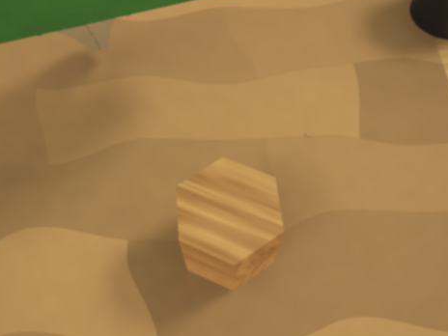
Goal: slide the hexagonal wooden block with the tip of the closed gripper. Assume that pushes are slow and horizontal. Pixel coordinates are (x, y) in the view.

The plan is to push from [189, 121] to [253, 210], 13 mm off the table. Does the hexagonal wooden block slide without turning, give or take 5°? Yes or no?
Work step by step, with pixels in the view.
In the view, it goes mostly down.
The center of mass is at [228, 226]. Projected to the push's height, it's at [228, 232].
The push's line passes right of the center of mass.
Pushing down, right of the center of mass, turns it clockwise.
Answer: No
